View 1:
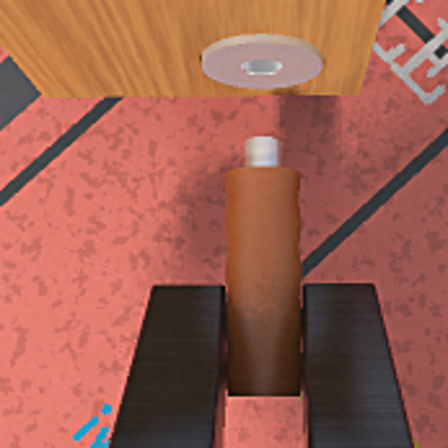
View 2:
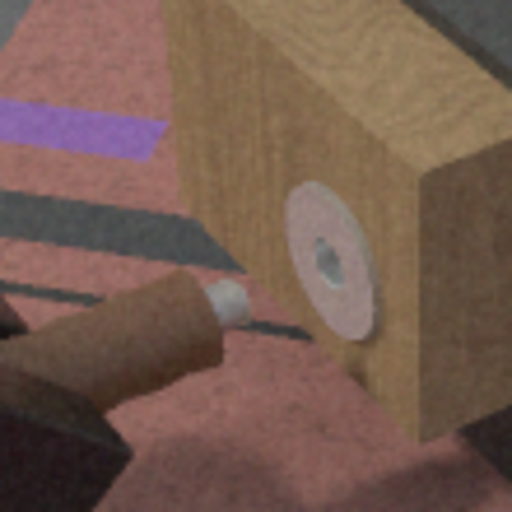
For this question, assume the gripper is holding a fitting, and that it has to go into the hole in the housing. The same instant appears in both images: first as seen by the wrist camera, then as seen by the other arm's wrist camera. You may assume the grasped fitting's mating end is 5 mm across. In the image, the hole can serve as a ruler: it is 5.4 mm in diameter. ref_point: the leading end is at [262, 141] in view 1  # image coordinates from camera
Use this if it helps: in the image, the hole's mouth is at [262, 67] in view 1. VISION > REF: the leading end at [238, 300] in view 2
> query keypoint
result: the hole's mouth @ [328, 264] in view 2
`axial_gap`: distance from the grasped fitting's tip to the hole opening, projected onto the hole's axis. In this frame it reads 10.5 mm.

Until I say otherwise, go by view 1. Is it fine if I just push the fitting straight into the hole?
Yes. It's lined up and straight, so guide it straight in.
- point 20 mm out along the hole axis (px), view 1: [263, 209]
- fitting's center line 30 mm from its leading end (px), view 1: [264, 360]
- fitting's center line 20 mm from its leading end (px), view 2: [60, 374]
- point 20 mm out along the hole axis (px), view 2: [156, 336]
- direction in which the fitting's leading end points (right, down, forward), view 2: [0.85, -0.39, 0.36]
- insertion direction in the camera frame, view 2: [0.85, -0.39, 0.36]
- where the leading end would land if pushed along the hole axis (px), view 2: [328, 262]
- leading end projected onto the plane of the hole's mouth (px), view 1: [262, 66]
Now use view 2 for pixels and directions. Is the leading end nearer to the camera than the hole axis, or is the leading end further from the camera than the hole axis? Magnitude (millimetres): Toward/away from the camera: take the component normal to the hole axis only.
nearer, 0.1 mm
